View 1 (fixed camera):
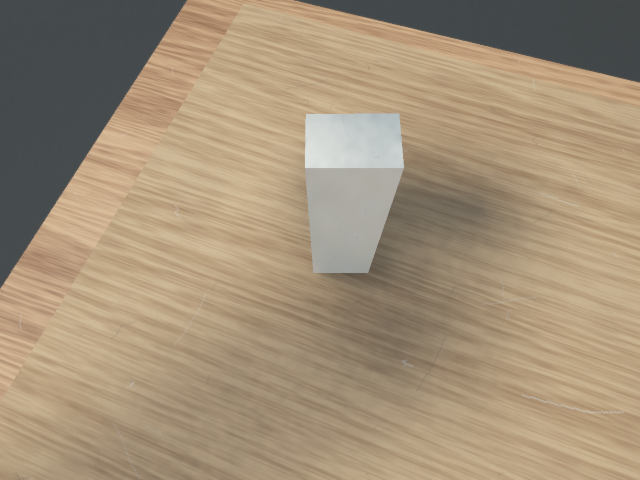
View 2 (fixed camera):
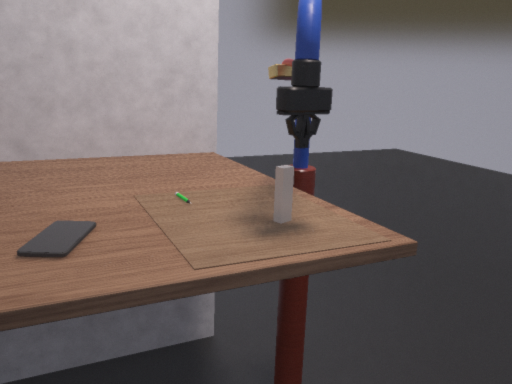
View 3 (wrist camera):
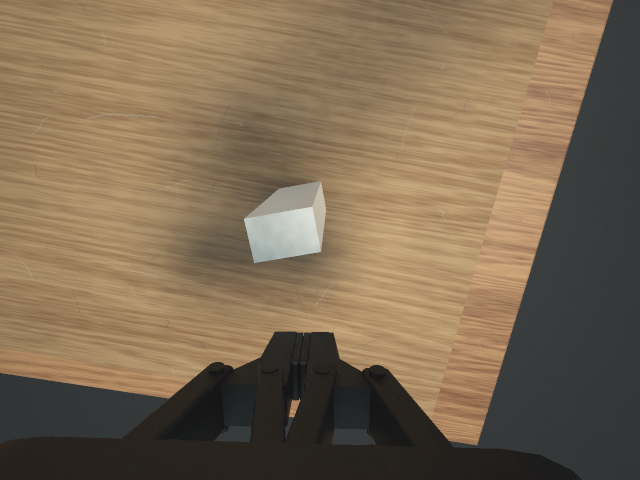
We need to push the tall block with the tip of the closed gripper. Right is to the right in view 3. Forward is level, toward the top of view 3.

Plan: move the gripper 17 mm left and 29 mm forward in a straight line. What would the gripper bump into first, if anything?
Nothing
